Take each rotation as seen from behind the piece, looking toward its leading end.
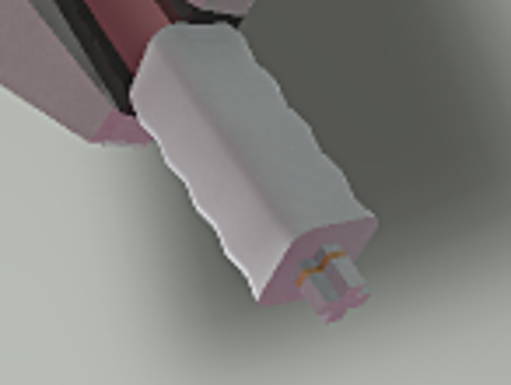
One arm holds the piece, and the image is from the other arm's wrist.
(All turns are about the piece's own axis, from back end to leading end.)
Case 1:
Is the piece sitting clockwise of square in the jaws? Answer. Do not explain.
yes
